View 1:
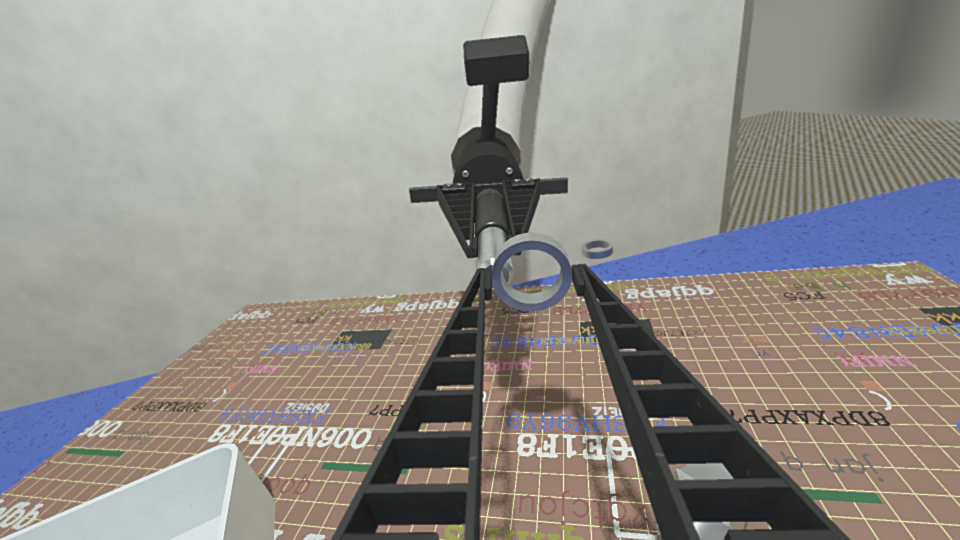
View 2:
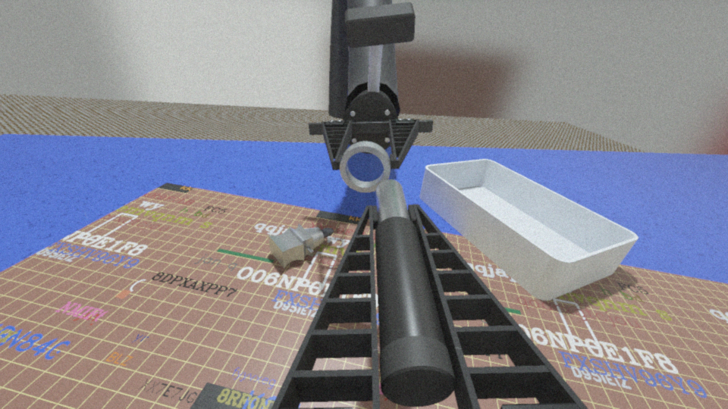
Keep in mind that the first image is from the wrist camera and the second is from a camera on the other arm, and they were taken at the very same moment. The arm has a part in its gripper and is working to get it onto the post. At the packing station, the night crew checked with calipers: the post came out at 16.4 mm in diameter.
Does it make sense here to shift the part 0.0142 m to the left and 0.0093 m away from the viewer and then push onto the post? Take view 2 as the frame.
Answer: No. That move goes the wrong way. Swing the part's rear end 6 degrees to the left, pivoting on its leading end. Move the part 0.0142 m to the right and 0.0093 m away from the viewer. Then slide it straight on.

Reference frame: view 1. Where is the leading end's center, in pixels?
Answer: (530, 268)

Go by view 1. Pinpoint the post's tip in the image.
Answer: (495, 276)

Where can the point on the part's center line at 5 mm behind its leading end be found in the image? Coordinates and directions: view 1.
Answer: (531, 273)

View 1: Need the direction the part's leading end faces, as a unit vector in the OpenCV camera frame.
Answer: [0.09, -0.46, 0.88]

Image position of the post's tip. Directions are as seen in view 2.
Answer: (389, 190)

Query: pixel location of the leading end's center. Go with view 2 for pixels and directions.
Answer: (364, 170)

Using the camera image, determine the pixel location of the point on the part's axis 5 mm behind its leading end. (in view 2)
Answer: (365, 167)

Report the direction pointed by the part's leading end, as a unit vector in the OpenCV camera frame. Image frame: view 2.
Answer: [-0.10, 0.52, -0.85]

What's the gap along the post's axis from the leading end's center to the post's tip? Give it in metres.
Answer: 0.0111 m

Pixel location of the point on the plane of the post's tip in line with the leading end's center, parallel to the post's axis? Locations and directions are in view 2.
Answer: (364, 177)

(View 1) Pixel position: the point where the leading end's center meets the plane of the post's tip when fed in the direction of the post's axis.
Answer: (527, 257)
